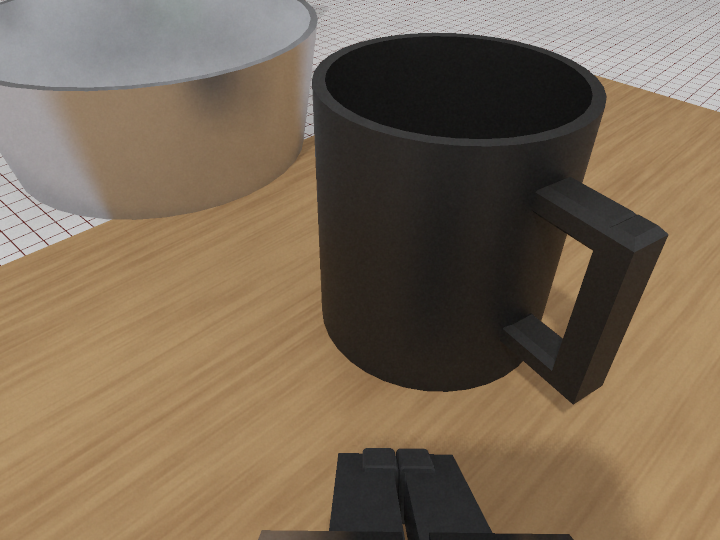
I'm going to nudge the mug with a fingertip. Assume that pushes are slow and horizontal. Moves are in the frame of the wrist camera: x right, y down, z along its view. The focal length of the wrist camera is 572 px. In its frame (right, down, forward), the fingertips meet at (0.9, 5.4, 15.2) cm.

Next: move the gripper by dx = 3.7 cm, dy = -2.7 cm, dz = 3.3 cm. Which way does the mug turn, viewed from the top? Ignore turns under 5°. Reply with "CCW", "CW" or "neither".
CCW
